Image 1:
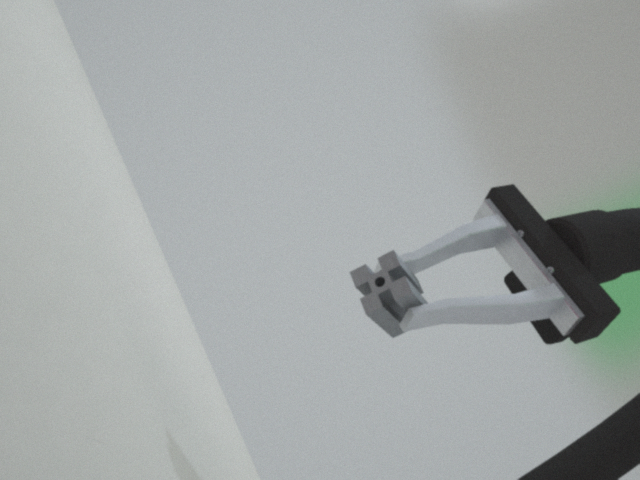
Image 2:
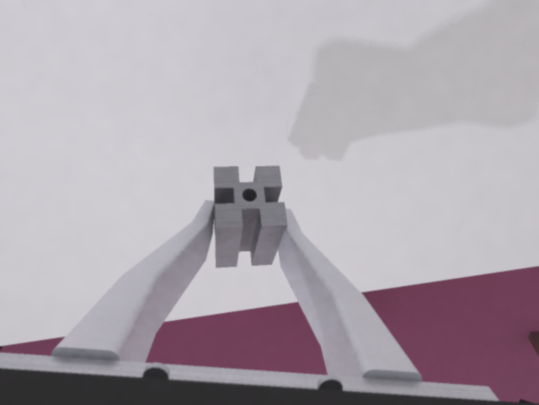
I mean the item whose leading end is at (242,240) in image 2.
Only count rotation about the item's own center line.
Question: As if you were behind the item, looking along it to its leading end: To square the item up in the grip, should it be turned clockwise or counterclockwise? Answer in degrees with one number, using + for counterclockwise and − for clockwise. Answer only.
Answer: -8.9
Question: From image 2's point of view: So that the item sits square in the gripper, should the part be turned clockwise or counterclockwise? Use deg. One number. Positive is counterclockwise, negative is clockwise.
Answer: -8.9
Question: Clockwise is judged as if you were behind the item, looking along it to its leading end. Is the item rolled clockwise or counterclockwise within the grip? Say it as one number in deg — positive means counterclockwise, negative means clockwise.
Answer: 8.9
